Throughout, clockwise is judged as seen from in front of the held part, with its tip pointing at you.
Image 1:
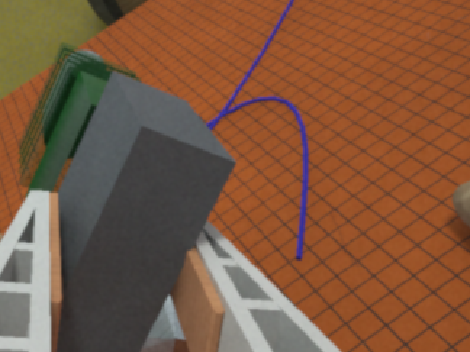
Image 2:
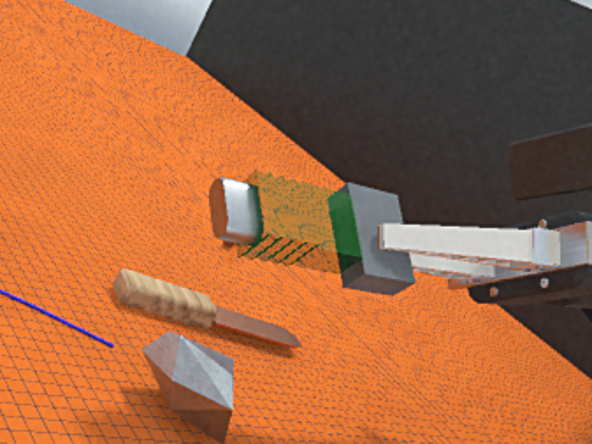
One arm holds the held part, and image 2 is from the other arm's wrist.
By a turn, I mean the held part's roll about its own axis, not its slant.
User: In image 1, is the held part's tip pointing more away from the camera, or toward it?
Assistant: away
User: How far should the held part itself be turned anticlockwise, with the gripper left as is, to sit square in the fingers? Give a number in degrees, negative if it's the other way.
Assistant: -16.5
